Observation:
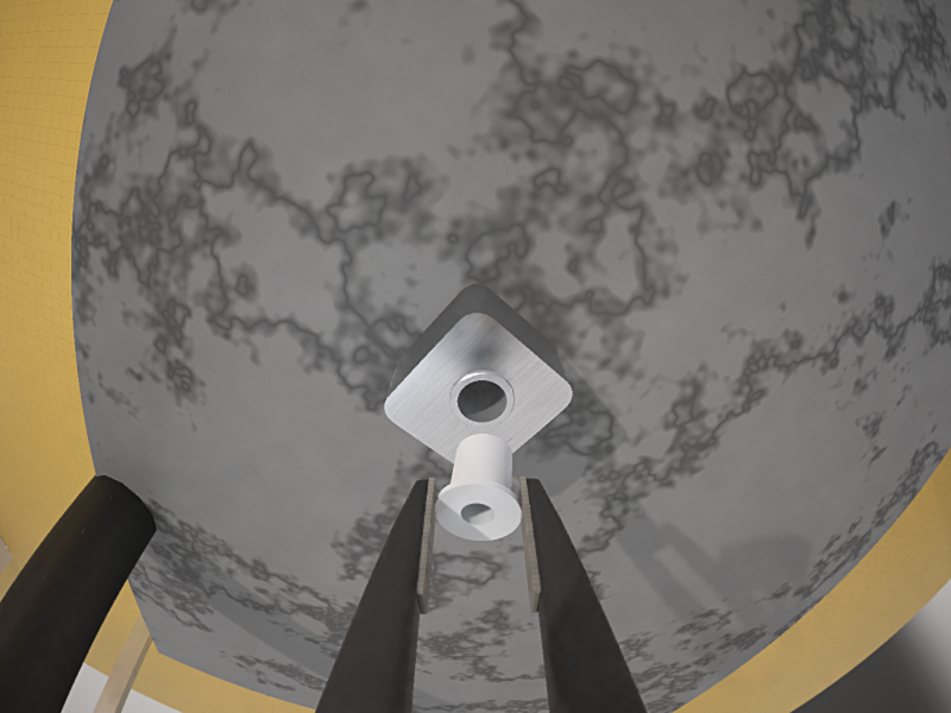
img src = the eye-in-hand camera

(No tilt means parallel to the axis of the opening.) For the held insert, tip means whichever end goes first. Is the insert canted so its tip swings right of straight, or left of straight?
Right
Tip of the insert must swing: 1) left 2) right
1
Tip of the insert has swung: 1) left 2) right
2
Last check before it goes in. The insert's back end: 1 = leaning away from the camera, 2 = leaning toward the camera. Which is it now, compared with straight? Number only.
1
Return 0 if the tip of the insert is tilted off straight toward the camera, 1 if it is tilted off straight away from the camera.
0
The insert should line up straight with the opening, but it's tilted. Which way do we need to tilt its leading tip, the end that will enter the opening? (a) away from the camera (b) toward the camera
a
